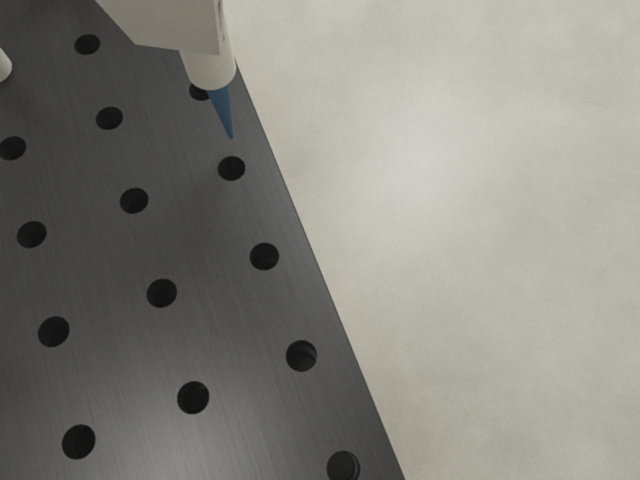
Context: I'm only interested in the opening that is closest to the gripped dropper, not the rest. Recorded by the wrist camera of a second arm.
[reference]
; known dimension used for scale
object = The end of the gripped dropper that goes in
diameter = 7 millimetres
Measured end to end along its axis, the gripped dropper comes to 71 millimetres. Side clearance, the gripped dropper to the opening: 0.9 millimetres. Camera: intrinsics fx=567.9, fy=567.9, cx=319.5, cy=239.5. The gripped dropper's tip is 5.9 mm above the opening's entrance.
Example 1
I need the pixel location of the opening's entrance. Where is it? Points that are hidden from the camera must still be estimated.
(231, 168)

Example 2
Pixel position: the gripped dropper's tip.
(231, 137)

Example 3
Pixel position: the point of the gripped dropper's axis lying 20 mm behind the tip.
(220, 101)

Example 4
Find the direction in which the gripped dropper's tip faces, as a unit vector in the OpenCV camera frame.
[-0.01, 0.31, 0.95]

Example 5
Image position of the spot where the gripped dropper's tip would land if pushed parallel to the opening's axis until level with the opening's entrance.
(233, 146)

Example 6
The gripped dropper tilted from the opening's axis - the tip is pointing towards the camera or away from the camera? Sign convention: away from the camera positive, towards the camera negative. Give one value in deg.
2

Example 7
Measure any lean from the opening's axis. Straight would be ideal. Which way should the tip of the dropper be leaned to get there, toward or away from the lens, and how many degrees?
Toward the lens, 2°

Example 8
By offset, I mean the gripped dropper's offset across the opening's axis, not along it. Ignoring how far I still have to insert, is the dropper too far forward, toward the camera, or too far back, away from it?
It's too far back.

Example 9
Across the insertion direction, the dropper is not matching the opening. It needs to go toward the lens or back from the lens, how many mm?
Toward the lens, 7.2 mm.

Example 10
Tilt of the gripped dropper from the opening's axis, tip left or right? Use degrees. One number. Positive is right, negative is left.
1
